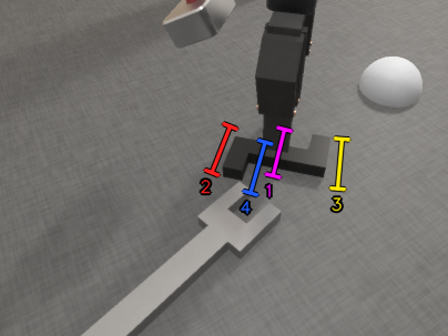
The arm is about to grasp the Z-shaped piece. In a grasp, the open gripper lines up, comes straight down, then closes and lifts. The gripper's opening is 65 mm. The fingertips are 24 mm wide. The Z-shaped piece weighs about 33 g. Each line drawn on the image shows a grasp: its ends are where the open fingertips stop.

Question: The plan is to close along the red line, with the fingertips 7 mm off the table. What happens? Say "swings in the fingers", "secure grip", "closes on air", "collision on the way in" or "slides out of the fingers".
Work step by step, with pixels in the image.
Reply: Open fingertips: [211, 172] and [230, 126]
Way in: clear.
The fingers overlap it by 7 mm from their tips.
They meet a corner or a slope.
That's too steep for friction to hold.
Answer: slides out of the fingers
